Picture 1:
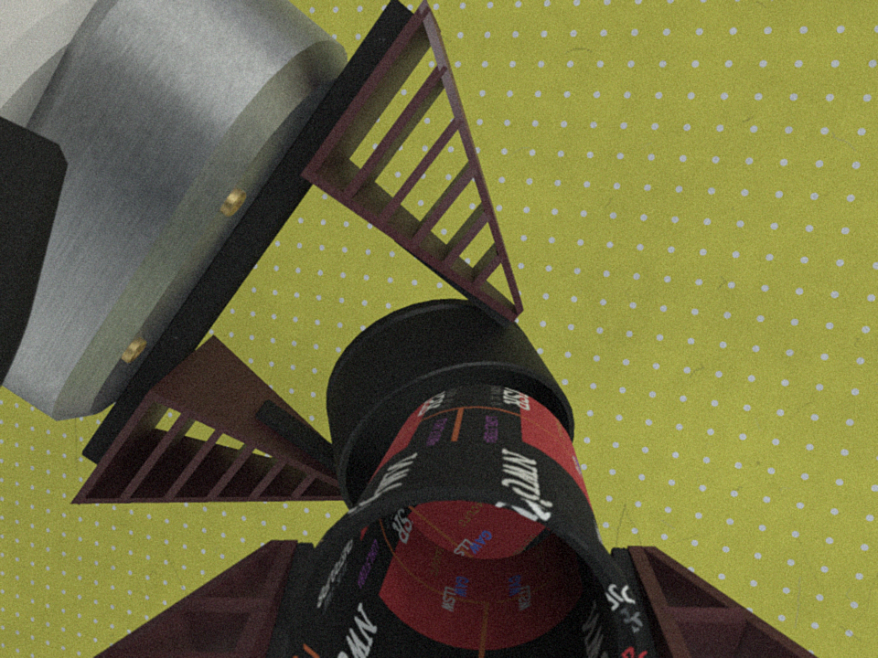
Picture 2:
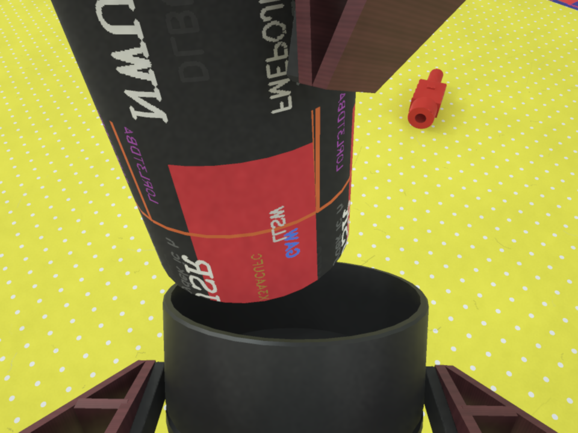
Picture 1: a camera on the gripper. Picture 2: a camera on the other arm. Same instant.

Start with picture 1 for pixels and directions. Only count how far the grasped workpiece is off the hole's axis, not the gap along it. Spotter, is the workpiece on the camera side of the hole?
Yes

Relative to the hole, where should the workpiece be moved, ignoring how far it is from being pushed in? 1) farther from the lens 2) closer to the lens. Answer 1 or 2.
1

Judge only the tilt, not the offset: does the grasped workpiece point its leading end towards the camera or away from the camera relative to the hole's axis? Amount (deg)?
Away, 29°

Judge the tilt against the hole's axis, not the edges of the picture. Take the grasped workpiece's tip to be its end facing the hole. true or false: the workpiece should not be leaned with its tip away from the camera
true
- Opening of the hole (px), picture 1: (461, 461)
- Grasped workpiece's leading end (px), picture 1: (483, 475)
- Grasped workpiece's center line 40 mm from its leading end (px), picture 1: (463, 627)
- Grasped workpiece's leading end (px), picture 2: (254, 228)
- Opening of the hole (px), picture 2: (295, 288)
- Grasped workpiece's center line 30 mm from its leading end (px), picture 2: (224, 52)
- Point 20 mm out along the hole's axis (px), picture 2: (296, 184)
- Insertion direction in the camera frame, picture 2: [-0.01, 0.99, 0.12]
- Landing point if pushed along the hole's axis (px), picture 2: (254, 297)
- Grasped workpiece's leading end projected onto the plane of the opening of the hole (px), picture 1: (462, 426)

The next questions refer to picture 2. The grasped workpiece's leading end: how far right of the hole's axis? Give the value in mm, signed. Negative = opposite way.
-8

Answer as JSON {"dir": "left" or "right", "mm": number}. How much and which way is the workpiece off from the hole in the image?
{"dir": "left", "mm": 8}
